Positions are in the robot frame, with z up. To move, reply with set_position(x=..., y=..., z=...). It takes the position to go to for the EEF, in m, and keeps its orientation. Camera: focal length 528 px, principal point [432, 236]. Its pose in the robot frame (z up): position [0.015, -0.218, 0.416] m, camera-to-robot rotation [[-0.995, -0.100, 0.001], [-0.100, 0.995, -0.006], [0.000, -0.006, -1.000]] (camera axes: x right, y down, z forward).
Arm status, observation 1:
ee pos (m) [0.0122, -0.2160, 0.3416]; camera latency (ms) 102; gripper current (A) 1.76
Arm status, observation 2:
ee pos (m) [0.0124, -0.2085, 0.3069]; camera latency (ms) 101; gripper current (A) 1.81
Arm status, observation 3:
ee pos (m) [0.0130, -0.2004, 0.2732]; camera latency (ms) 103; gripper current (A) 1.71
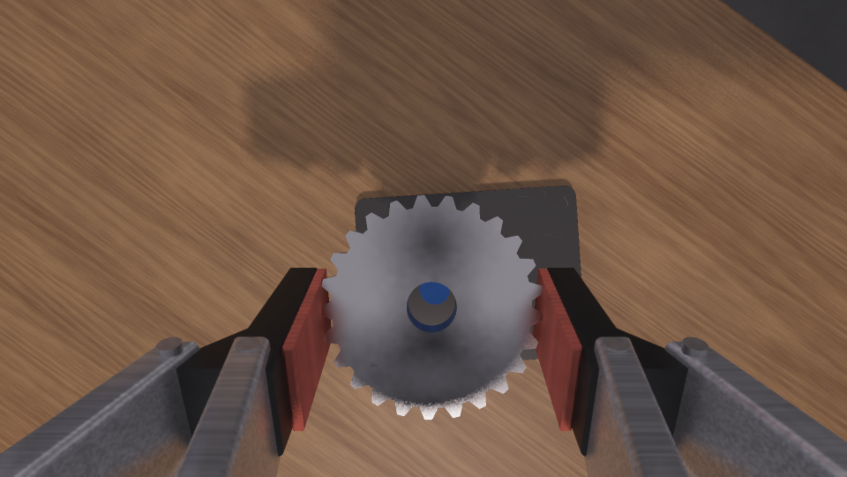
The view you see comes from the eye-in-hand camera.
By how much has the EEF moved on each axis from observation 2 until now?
[0.0006, 0.0081, -0.0337]

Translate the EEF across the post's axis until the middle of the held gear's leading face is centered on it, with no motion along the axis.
set_position(x=0.0120, y=-0.2007, z=0.2732)

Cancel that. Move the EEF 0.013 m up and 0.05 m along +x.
set_position(x=0.0630, y=-0.2004, z=0.2862)
